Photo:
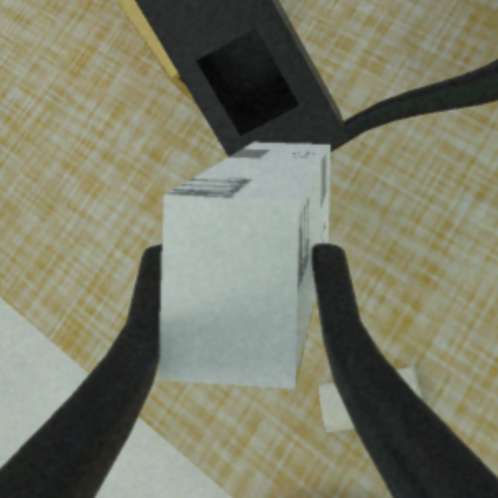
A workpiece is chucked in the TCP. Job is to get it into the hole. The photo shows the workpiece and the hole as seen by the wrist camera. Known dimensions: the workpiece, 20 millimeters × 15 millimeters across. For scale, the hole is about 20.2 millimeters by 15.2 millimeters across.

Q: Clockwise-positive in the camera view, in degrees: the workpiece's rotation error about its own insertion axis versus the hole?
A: 29.1°

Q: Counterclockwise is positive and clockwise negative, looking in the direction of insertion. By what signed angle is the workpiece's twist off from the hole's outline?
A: -29.1°

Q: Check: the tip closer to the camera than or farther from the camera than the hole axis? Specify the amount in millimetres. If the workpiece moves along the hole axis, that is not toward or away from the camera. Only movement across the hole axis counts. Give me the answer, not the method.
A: 14.5 mm farther

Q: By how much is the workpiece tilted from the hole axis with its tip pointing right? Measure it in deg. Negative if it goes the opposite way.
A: 7.0

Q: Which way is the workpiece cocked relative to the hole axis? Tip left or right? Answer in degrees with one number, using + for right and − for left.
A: 7.0

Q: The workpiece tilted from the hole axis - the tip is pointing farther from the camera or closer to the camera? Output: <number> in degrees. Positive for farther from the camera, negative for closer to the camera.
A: 16.9

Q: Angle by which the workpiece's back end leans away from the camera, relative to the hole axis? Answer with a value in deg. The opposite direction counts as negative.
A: -16.9
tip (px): [290, 195]
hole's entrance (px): [248, 83]
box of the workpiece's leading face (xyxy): [251, 142, 330, 249]
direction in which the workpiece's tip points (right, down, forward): [0.11, 0.04, 0.99]
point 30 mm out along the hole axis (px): [248, 129]
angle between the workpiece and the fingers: 18.3°
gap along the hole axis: 28.8 mm
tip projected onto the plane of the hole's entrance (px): [284, 142]
